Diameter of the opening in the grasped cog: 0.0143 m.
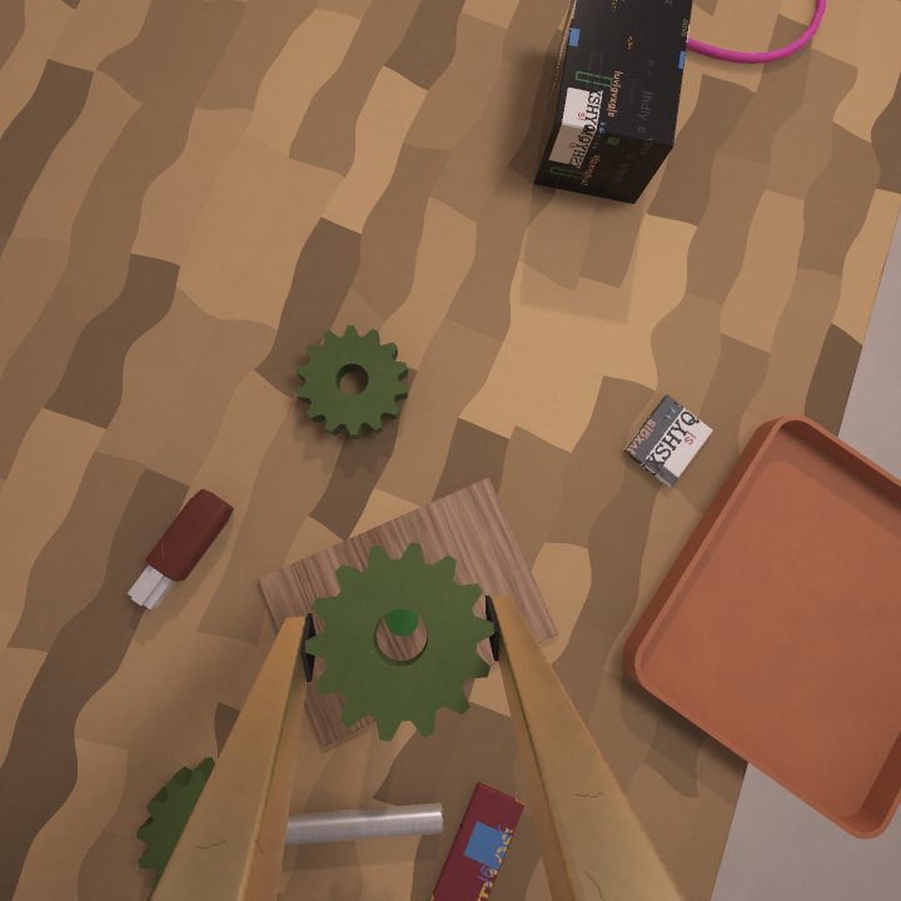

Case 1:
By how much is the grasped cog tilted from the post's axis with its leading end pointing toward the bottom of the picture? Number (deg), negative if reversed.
7
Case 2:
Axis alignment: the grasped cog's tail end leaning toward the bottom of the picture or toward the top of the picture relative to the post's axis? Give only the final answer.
up
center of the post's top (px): [402, 619]
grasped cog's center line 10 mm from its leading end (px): [401, 636]
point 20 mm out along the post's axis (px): [400, 631]
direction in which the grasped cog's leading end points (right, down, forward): [-0.06, 0.26, 0.96]
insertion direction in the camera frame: [-0.06, 0.14, 0.99]
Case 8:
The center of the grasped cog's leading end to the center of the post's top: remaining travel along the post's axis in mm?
Unclear from nearly end-on: probably 14 to 34 mm. A side view would settle it.
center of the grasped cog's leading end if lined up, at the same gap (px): [399, 638]
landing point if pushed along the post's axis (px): [404, 615]
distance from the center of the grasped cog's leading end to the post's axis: 1.5 mm
